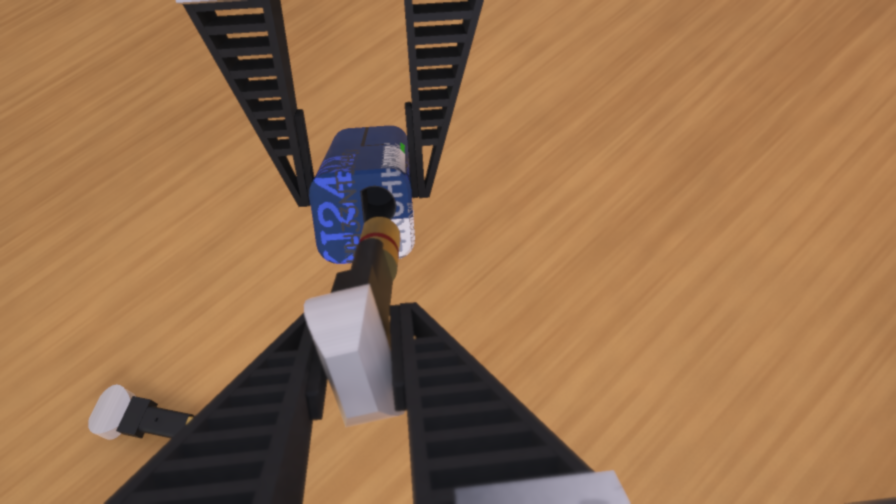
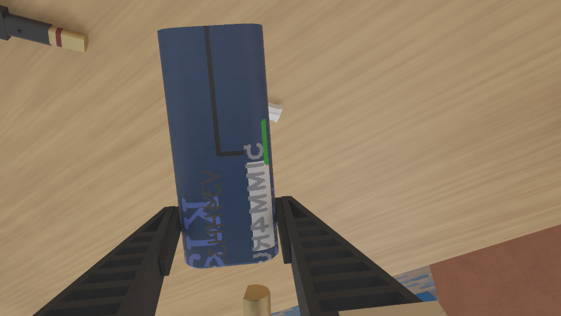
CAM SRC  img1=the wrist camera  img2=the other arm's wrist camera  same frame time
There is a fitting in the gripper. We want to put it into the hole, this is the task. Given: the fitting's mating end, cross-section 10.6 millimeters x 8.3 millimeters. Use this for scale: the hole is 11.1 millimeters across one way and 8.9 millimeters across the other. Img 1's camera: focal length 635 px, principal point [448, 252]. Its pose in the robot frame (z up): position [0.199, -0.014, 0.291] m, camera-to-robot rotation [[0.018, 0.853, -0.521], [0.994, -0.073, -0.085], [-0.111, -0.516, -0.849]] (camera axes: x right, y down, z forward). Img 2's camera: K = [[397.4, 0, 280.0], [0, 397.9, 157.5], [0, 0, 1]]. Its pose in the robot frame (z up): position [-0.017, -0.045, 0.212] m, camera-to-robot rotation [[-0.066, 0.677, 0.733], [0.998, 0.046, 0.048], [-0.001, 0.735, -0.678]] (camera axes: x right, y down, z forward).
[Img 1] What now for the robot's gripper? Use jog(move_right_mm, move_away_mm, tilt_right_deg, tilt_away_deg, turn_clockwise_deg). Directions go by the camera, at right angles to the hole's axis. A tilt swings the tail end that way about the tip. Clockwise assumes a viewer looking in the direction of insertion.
jog(-2.2, -2.7, 2, 0, 10)
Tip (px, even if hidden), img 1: [380, 235]
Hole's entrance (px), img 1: [375, 206]
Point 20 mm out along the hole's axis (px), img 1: [372, 230]
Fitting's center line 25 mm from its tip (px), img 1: [372, 274]
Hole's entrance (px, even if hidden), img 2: [245, 251]
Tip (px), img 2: [254, 292]
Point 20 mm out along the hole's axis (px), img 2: [250, 308]
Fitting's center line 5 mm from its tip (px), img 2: [254, 305]
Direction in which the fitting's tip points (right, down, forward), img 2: [-0.03, -0.98, -0.19]
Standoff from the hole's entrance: 16.0 mm
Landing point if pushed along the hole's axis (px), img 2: [250, 246]
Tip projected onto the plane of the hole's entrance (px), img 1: [381, 216]
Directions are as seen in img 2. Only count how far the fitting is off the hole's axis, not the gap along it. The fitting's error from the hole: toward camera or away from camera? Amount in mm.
Away from camera, 3.0 mm.
